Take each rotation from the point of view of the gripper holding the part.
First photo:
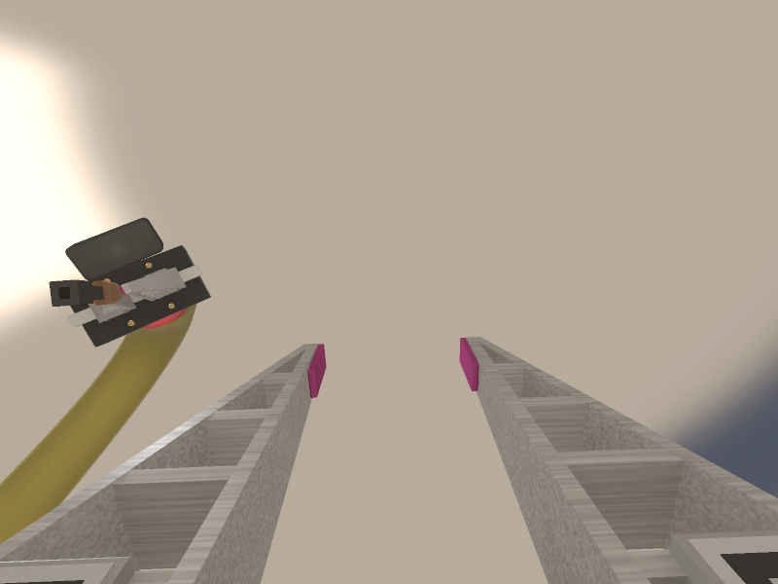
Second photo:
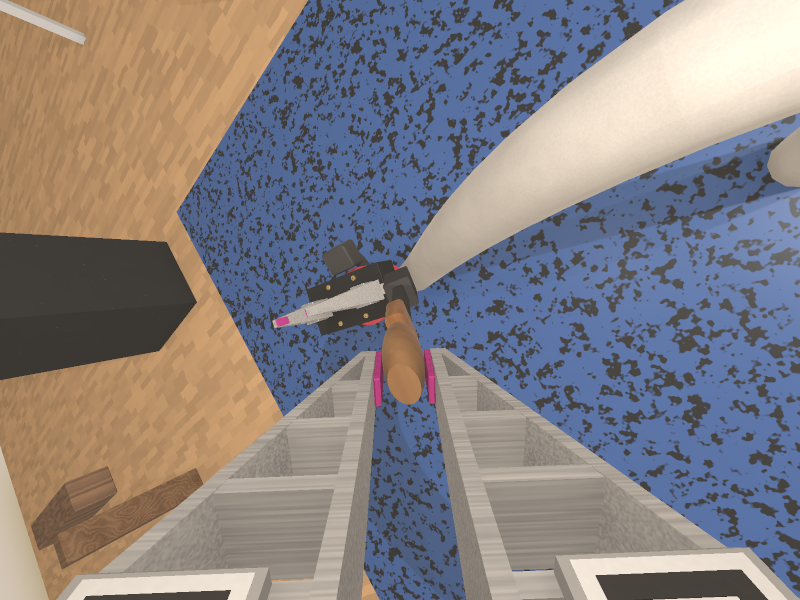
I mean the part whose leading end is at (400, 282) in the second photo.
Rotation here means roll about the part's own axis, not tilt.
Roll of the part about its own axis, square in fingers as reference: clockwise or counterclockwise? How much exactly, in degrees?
counterclockwise, 20.1°

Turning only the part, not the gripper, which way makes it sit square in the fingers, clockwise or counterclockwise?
clockwise
